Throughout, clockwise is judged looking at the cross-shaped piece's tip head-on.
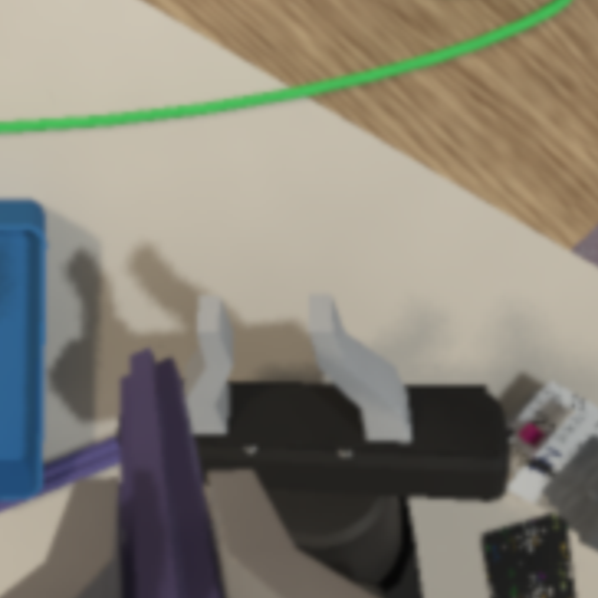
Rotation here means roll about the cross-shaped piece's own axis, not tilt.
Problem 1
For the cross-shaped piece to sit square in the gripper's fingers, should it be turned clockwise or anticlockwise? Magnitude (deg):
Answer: 19.4 degrees anticlockwise
